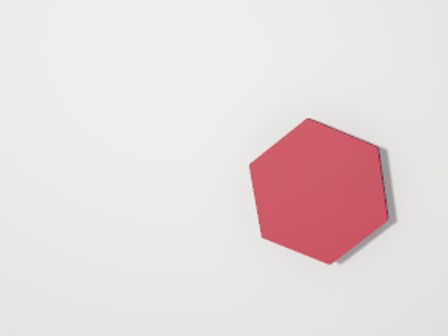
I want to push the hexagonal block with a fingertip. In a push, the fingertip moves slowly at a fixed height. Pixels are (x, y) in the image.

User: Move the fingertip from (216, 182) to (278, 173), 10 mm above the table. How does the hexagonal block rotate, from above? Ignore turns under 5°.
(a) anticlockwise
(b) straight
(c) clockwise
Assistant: c
